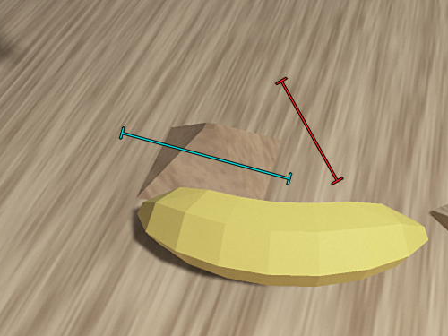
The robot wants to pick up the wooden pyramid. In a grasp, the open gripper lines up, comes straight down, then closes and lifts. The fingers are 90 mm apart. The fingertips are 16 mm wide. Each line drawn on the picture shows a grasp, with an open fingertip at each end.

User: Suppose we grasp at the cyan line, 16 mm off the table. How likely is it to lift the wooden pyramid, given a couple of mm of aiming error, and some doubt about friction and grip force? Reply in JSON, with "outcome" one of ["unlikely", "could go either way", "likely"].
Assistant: {"outcome": "unlikely"}
